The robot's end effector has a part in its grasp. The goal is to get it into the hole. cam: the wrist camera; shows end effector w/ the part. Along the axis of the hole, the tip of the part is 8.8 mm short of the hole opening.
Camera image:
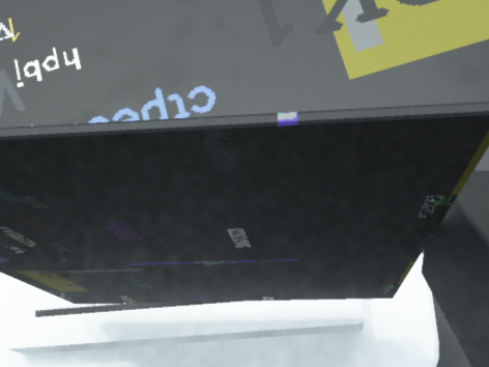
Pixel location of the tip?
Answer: (229, 299)
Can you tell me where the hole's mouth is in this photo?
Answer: (178, 302)
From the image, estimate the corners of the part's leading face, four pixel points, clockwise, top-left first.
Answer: (83, 299), (383, 293), (384, 298), (82, 304)
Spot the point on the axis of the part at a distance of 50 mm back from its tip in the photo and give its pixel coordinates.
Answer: (178, 238)
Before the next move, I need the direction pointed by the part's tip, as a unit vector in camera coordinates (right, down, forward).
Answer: [0.16, 0.26, 0.95]
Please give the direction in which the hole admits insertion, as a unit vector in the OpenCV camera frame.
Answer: [0.16, 0.30, 0.94]
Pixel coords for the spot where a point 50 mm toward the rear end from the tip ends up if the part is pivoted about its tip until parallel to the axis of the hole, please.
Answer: (177, 218)
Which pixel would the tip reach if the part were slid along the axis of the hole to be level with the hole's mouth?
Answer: (234, 307)
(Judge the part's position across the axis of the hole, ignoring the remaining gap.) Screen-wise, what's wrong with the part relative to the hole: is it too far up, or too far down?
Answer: It's too far down on the screen.
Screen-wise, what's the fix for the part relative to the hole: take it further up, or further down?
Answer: Take it further up on the screen.
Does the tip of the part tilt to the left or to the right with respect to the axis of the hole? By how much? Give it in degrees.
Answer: 0 degrees
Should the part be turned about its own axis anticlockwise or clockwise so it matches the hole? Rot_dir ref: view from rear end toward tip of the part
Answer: Anticlockwise
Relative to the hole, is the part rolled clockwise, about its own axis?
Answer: Yes
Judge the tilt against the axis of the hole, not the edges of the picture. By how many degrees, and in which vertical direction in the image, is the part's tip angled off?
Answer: 3° up
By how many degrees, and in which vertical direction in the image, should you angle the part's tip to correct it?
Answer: 3° down
